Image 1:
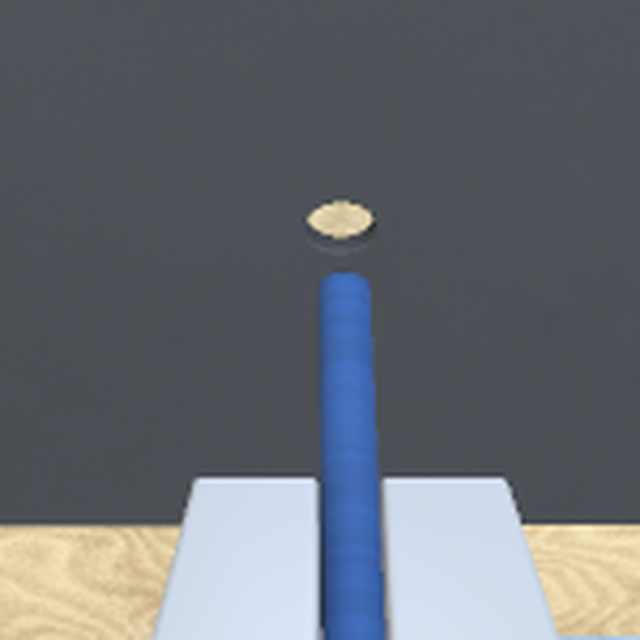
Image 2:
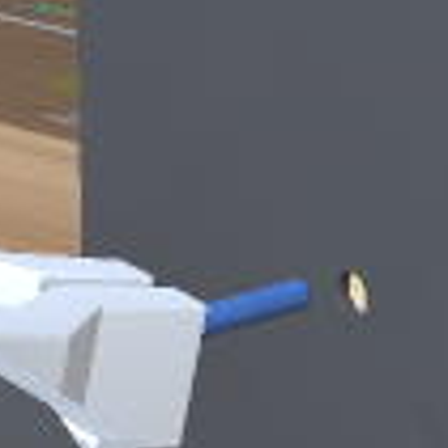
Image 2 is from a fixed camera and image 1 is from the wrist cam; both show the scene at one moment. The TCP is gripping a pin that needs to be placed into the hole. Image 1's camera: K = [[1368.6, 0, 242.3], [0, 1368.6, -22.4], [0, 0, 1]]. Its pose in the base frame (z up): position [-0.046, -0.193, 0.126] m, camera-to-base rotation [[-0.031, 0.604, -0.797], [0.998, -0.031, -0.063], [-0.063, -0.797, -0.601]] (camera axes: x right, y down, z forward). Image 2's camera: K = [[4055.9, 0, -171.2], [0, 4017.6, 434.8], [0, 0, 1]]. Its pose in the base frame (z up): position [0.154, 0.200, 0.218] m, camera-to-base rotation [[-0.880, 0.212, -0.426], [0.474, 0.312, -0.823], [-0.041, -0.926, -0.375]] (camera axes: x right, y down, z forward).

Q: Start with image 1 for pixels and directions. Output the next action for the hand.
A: Tilt the pin's tail end 3° towards the camera, pivoting on its tip. Shift the pin 1.5 mm away from the camera. Then push it straight in.
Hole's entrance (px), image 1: [340, 228]
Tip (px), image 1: [343, 281]
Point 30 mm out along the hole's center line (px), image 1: [352, 571]
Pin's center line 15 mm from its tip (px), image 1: [348, 455]
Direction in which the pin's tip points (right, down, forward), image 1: [0.03, -0.64, 0.77]
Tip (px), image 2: [305, 293]
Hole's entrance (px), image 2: [351, 293]
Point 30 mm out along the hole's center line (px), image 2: [148, 341]
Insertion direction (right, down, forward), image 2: [0.88, -0.21, 0.43]
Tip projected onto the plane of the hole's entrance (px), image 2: [351, 282]
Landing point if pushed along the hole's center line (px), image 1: [341, 215]
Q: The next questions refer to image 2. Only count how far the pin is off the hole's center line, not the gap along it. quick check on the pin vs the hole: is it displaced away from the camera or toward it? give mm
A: toward the camera, 0.7 mm
